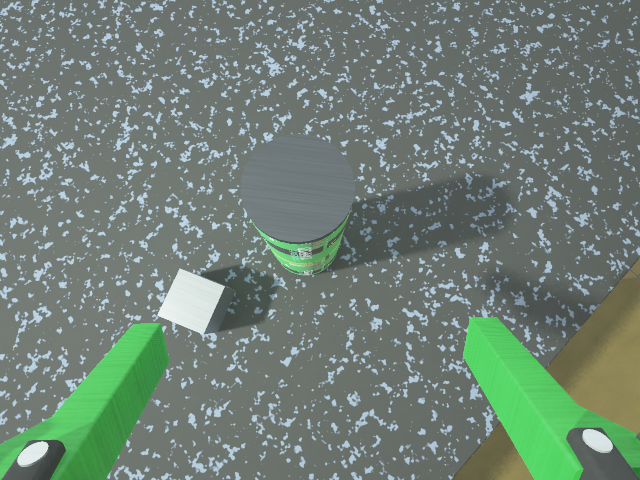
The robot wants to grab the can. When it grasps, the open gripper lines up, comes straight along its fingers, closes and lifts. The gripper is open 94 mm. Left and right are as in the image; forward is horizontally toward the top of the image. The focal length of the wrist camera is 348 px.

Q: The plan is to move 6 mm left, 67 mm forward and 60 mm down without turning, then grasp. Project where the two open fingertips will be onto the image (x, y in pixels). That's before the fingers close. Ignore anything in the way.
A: (214, 200) and (395, 198)

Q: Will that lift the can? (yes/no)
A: yes

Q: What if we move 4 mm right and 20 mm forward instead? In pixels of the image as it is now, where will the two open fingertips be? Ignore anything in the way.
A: (184, 279) and (473, 274)

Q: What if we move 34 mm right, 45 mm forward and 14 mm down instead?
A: (283, 218) and (529, 214)

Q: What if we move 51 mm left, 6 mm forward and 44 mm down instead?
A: (93, 320) and (308, 316)

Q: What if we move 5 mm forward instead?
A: (166, 328) and (465, 323)

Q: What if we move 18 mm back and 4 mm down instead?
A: (164, 403) and (466, 396)

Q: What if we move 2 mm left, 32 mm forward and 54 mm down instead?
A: (214, 265) and (408, 261)
